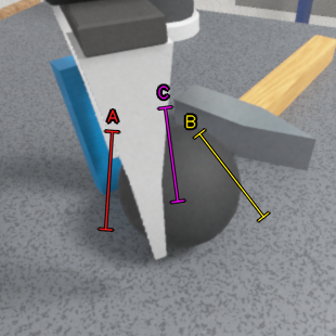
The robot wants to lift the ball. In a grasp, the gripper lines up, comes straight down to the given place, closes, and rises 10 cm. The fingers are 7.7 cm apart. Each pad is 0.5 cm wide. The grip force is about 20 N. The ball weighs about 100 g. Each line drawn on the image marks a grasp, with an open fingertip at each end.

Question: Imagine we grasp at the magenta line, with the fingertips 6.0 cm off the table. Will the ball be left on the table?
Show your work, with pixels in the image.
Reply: Open fingertips: (165, 107) and (177, 201)
Way in: clear.
The fingers overlap it by 0.9 cm from their tips.
They meet a corner or a slope.
That's too steep for friction to hold.
Answer: Yes.
